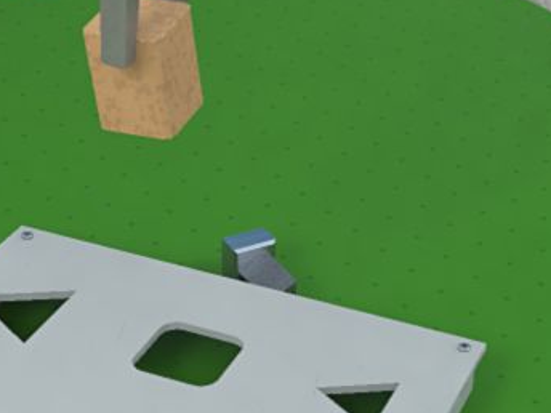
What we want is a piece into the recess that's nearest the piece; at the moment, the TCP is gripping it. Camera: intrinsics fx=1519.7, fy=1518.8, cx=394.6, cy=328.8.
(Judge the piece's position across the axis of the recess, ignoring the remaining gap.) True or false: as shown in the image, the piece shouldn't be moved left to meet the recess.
True
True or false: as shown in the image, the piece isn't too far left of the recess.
False
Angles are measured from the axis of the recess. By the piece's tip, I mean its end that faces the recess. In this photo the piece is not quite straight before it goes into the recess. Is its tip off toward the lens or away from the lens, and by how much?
Away from the lens, 3°
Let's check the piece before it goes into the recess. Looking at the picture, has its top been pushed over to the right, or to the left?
Left
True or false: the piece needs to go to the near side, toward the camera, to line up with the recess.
True
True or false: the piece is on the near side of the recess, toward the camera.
False
